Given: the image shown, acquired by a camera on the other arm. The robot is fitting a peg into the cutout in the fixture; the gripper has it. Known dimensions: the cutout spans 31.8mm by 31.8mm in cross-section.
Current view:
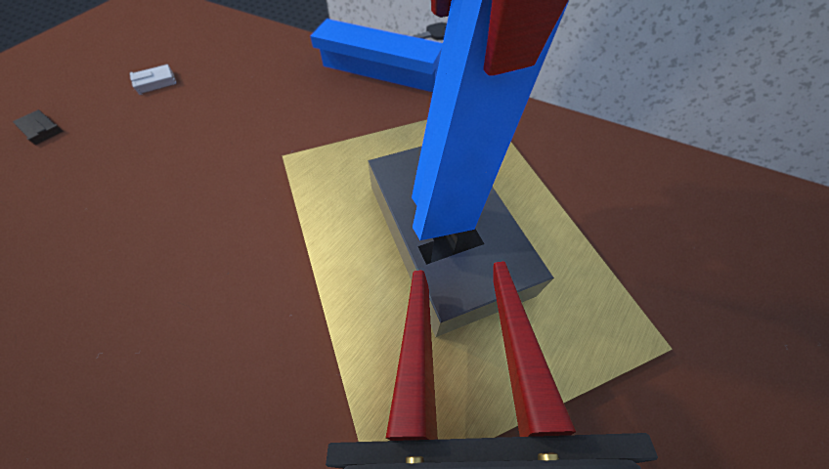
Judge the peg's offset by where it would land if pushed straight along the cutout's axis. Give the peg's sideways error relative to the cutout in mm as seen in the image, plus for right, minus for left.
-5.3 mm
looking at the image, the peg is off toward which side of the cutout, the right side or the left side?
the left side
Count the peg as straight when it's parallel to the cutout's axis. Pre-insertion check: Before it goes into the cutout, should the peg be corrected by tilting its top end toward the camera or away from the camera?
Its top end should be tilted 15° toward the camera.
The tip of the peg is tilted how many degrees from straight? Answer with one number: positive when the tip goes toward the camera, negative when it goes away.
+15°
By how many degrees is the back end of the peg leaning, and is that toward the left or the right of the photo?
6°, toward the right.
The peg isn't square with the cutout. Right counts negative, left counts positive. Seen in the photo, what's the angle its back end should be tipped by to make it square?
6°
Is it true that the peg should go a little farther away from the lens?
No
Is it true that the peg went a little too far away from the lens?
Yes
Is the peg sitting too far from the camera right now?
Yes
